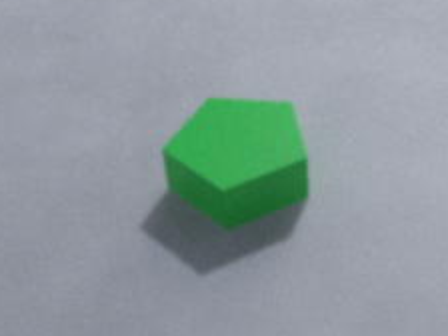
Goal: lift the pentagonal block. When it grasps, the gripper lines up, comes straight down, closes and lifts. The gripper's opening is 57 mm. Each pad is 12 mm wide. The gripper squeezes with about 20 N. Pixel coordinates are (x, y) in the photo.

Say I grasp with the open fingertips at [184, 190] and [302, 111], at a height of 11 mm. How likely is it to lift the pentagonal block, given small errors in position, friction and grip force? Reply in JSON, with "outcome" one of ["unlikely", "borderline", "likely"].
{"outcome": "likely"}
